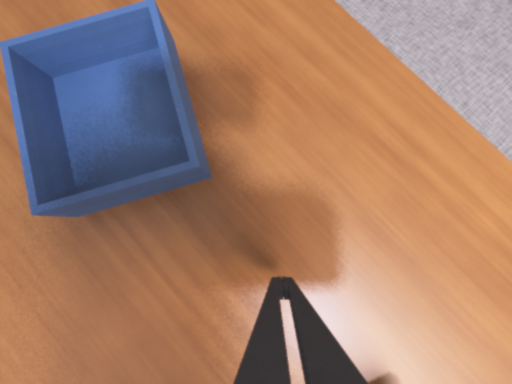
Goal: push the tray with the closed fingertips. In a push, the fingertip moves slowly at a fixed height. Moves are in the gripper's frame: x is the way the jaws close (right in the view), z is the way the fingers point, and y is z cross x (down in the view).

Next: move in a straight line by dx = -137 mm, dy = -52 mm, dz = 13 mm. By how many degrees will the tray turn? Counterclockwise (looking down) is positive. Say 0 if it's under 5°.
-19

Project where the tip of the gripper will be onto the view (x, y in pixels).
[46, 187]

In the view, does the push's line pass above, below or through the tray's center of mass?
Below it
